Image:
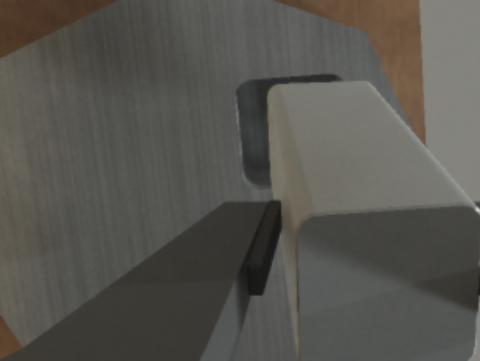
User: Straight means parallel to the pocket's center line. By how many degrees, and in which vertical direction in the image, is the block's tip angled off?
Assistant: 6° up

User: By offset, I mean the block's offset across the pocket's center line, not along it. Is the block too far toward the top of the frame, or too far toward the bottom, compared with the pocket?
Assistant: Too far toward the top

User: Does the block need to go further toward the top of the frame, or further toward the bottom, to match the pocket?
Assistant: Further toward the bottom

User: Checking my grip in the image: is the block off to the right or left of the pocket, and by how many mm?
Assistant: Right, 4.6 mm

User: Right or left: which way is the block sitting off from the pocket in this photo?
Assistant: right

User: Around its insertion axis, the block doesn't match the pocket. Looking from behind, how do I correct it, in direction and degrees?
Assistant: Counter-clockwise by 3°

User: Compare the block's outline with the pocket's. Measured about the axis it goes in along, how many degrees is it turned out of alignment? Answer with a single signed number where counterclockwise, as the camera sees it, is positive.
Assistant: -3 degrees

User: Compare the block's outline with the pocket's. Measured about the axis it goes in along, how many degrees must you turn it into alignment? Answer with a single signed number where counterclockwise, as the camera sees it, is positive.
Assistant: +3 degrees
